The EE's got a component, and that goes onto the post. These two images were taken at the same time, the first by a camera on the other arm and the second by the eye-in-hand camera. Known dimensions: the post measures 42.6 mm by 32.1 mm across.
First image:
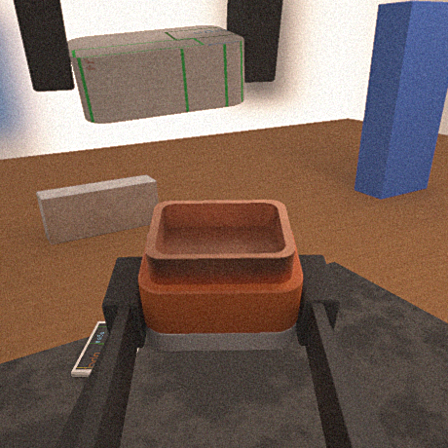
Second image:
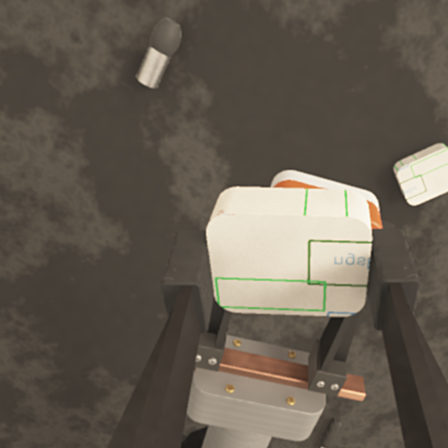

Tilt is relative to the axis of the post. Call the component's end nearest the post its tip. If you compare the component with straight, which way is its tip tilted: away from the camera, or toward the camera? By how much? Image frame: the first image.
Toward the camera, 2.0 degrees
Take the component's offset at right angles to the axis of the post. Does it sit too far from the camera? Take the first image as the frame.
Yes.
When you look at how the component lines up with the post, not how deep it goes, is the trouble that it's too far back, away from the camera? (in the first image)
Yes
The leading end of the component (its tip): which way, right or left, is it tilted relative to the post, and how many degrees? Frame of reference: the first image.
Right, 2.2°
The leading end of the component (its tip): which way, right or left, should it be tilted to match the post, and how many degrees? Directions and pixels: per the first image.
Left, 2.2°
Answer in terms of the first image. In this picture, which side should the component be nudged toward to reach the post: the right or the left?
It should be nudged toward the right.
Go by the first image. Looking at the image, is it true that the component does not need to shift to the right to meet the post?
No
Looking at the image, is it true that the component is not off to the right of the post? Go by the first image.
Yes
